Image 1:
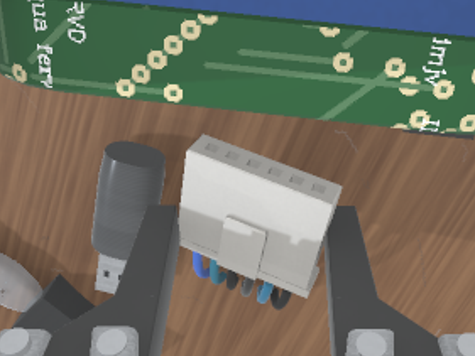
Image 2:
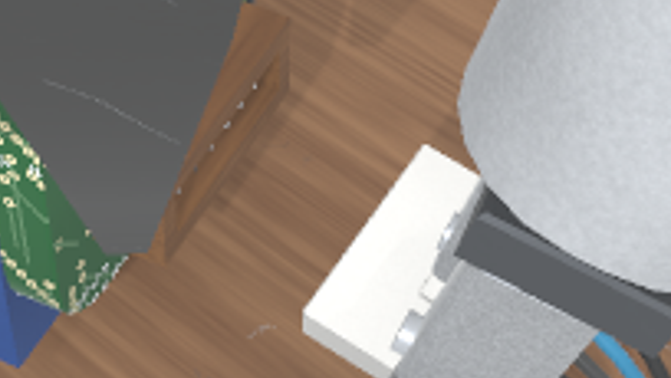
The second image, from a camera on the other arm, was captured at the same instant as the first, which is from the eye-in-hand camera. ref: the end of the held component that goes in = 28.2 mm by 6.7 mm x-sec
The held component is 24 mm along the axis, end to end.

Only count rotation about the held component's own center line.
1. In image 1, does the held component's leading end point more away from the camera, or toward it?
toward

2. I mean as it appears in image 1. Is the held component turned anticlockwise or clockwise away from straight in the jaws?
clockwise

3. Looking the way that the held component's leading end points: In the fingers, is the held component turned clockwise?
no
